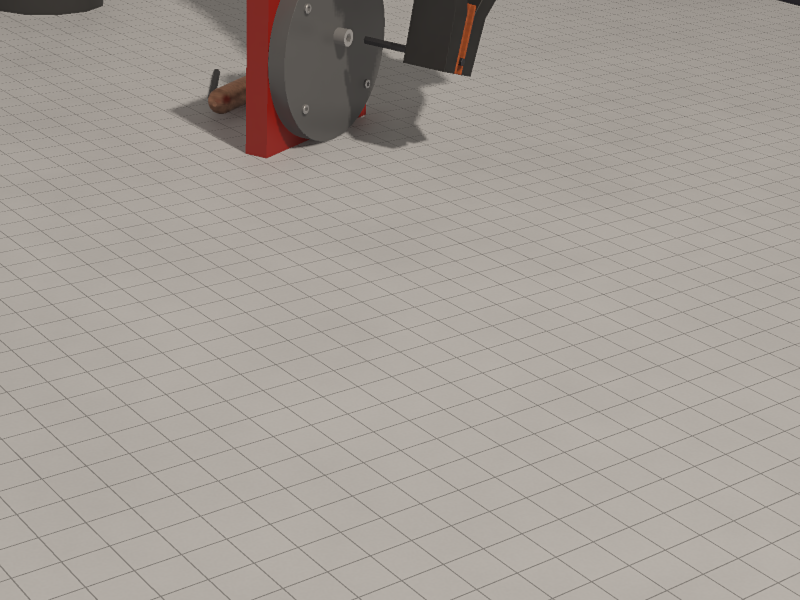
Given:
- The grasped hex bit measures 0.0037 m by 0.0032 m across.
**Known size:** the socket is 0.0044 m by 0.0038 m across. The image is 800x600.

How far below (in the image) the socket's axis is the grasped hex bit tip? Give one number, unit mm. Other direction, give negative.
0
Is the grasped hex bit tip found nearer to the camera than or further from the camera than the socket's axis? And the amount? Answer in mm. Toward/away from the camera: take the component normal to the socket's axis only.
0 mm
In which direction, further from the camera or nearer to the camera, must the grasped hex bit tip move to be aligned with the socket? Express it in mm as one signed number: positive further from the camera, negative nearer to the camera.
0
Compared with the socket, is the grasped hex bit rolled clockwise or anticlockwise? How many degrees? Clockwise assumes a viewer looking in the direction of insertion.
Hard to tell from this view: somewhere between 23° clockwise and 30° anticlockwise. I'd look again from closer, or from another side.
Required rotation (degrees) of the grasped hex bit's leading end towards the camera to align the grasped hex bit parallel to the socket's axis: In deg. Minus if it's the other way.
-1
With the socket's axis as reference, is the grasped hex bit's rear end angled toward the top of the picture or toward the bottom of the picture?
Down
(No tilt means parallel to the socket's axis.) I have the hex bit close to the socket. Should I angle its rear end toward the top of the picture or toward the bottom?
Top
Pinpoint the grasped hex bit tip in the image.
[365, 39]
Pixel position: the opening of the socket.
[348, 37]
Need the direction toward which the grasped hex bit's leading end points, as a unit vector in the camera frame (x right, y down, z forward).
[-0.87, -0.27, 0.42]
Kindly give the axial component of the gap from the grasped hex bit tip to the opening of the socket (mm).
8 mm
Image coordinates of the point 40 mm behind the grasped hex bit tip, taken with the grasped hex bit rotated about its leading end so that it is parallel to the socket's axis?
[447, 55]
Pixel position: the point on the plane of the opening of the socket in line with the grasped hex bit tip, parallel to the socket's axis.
[349, 36]
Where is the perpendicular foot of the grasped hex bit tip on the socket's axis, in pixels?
[364, 41]
